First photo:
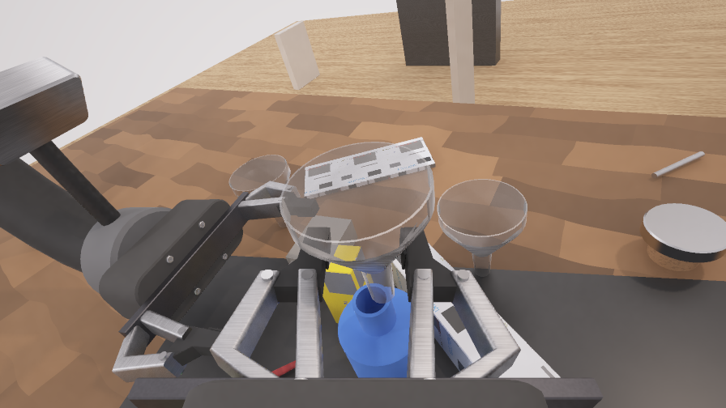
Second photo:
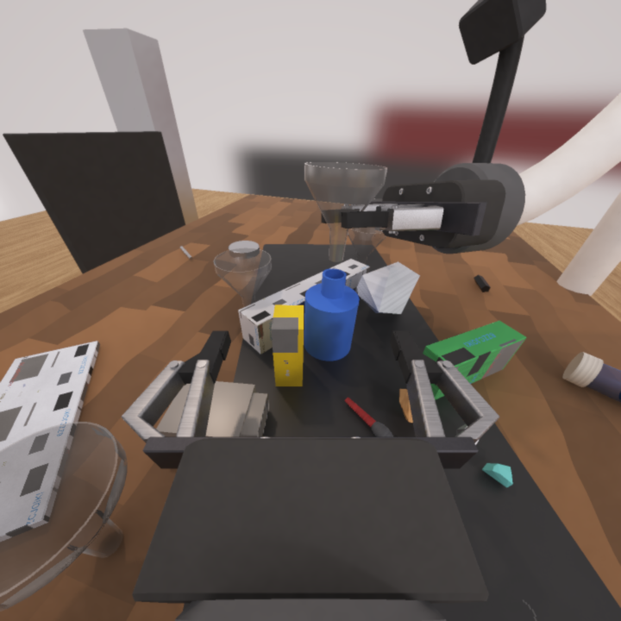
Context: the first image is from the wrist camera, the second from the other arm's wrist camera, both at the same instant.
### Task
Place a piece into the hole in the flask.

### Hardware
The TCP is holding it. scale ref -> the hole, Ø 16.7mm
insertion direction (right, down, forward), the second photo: [-0.03, 0.80, 0.60]
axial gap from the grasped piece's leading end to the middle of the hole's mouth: 9.6 mm
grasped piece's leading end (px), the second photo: (335, 259)
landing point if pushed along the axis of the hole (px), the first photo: (386, 303)
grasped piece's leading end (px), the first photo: (382, 293)
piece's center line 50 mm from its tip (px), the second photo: (342, 196)
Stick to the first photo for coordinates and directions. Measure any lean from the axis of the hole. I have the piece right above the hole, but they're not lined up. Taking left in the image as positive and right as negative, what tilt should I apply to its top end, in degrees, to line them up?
2°
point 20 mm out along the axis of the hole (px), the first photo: (362, 276)
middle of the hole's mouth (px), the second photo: (334, 274)
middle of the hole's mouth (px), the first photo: (370, 299)
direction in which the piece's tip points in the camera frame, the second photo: [-0.04, 0.83, 0.56]
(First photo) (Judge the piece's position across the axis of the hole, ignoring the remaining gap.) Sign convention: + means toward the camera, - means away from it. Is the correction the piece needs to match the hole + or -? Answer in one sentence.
The correction is -.
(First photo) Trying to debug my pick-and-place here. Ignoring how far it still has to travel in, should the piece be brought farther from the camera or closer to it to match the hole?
Farther
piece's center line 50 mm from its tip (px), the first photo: (364, 222)
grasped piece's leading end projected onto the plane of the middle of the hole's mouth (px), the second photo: (334, 269)
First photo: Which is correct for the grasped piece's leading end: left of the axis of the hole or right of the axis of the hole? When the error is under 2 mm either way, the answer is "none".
right
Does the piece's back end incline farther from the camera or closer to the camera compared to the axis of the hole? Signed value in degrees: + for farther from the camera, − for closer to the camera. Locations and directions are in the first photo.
-2
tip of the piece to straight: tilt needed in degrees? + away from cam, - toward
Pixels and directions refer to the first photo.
-2°
